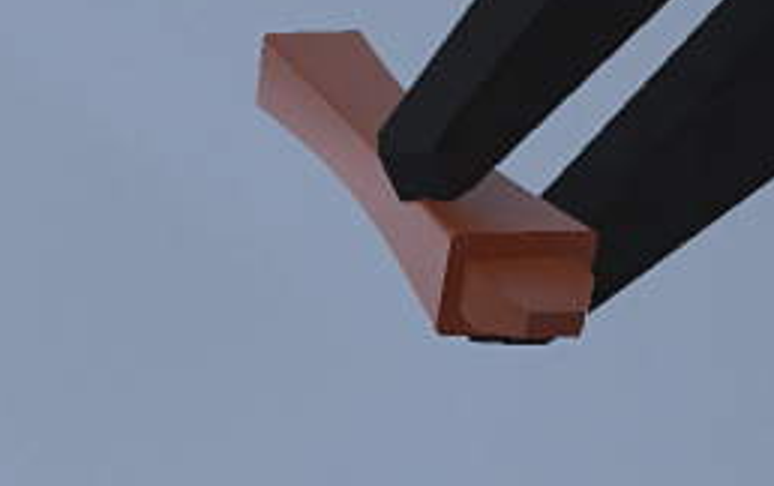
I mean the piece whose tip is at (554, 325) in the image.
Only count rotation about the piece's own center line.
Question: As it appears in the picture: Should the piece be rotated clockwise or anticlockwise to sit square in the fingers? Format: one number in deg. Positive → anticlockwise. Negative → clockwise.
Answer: 31

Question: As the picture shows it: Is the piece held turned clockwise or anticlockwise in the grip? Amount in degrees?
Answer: 31 degrees clockwise

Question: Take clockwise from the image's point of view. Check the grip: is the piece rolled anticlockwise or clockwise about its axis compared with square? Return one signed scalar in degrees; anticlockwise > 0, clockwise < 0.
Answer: -31
